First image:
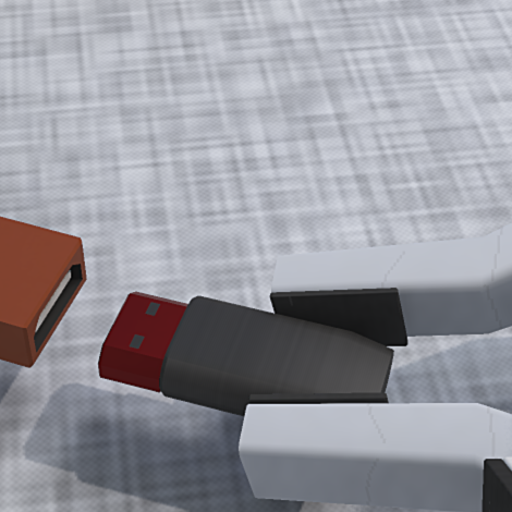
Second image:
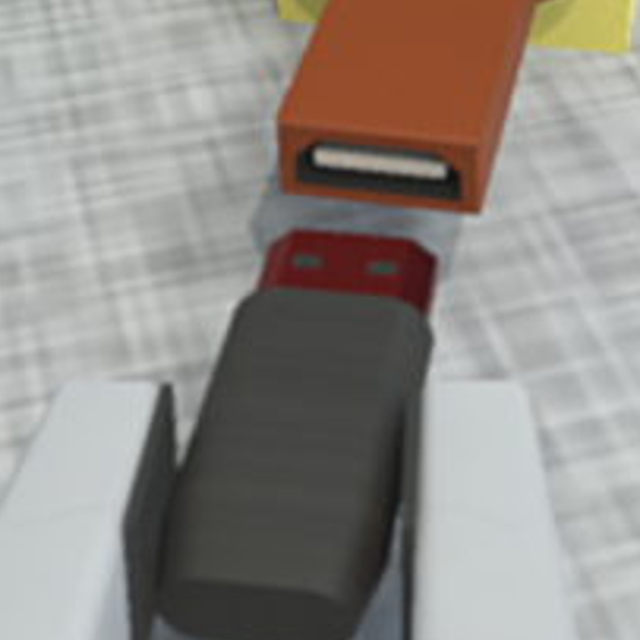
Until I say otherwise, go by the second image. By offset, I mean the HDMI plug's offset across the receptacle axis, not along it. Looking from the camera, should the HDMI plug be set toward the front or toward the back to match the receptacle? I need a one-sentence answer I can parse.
It should be set toward the front.

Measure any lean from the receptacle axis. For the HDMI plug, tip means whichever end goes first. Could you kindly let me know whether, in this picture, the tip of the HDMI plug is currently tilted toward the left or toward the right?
The tip is tilted toward the left.

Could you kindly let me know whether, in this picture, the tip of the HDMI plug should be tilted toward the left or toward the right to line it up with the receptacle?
The tip should be tilted toward the right.
